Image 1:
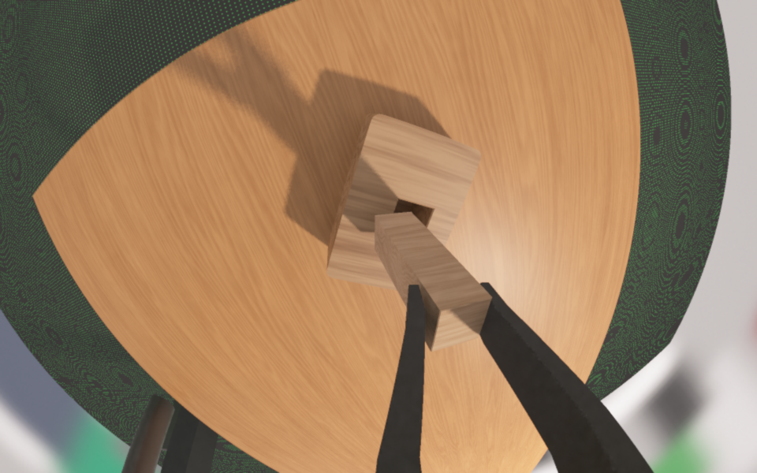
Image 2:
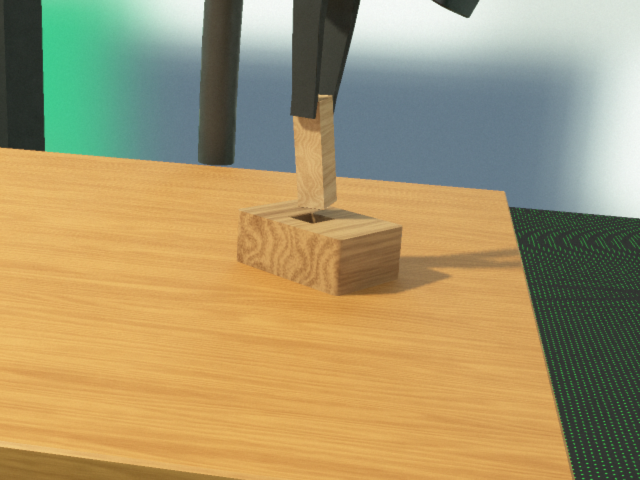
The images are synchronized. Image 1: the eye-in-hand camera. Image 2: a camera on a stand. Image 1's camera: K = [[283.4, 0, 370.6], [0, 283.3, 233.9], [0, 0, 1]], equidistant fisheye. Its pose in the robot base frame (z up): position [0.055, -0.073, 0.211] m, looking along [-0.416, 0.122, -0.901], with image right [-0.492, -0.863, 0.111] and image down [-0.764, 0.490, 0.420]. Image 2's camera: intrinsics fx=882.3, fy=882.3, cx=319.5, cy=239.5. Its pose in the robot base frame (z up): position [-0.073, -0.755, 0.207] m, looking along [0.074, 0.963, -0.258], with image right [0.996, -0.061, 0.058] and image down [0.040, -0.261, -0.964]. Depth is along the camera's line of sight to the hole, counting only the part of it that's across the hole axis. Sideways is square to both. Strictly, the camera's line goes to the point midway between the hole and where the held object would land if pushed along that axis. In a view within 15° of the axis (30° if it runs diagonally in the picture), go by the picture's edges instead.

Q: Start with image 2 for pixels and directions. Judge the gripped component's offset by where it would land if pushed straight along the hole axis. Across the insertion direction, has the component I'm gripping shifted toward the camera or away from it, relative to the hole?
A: It has shifted away from the camera.

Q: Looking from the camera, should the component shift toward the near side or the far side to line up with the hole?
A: Near side

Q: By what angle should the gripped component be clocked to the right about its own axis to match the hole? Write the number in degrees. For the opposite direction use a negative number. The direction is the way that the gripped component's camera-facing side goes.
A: -17

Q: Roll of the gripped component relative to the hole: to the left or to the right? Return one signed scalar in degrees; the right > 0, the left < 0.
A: +17

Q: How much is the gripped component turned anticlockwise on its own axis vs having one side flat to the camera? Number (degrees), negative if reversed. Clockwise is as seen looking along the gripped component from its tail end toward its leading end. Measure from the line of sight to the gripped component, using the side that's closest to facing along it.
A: -27

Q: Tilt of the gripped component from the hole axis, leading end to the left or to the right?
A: right

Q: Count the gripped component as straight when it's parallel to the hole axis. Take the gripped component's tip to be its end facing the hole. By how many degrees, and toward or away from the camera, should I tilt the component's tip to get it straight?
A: 7 degrees, toward the camera.

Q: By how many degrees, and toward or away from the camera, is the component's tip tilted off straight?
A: 7 degrees, away from the camera.

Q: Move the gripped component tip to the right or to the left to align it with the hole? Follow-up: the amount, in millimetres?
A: 4.1 mm left

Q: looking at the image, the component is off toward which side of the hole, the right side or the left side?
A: the right side
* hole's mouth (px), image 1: x=410, y=221
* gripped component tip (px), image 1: x=392, y=230
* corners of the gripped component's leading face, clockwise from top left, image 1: x=374, y=214, x=410, y=211, x=408, y=244, x=374, y=248
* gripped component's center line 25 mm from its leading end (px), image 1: x=406, y=249
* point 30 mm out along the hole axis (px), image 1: x=422, y=241
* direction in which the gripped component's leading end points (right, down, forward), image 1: [-0.26, -0.45, 0.86]
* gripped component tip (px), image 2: x=317, y=203
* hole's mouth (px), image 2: x=311, y=217
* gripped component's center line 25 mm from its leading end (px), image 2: x=316, y=174
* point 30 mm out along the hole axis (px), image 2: x=313, y=180
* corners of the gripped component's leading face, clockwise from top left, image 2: x=298, y=207, x=311, y=198, x=336, y=201, x=324, y=210
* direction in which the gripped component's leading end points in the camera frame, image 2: [0.05, 0.93, 0.37]
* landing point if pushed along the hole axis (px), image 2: x=317, y=214
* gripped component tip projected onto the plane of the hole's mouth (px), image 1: x=390, y=224
